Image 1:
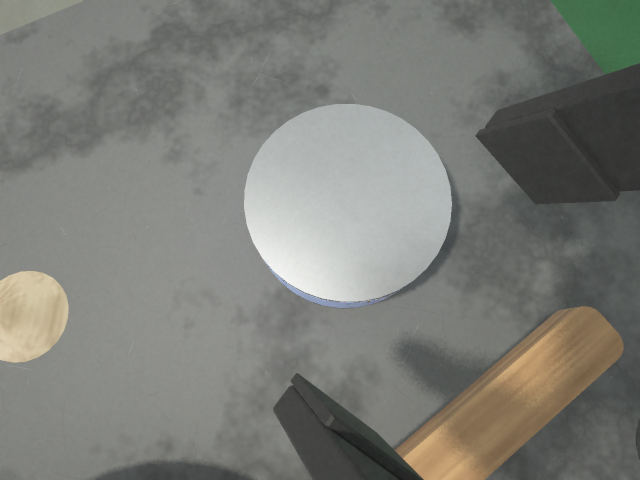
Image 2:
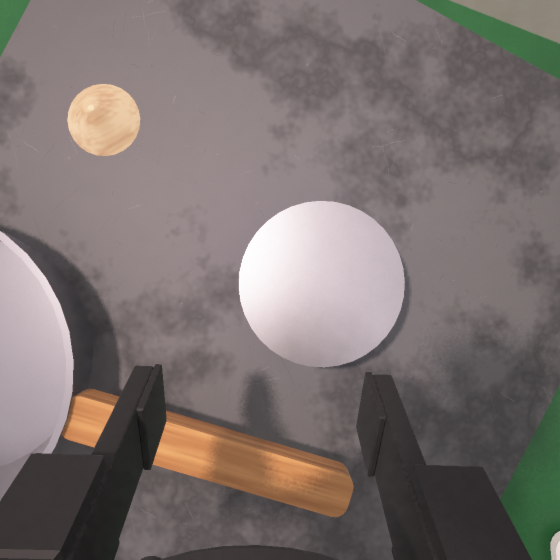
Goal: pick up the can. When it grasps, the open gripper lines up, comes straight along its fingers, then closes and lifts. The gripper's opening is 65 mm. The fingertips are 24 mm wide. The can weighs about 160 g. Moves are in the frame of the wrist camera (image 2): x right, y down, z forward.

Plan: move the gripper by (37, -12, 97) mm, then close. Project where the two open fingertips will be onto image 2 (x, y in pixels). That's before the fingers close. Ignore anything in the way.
(278, 325) and (392, 329)

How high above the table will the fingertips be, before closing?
13 mm

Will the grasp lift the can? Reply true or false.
false
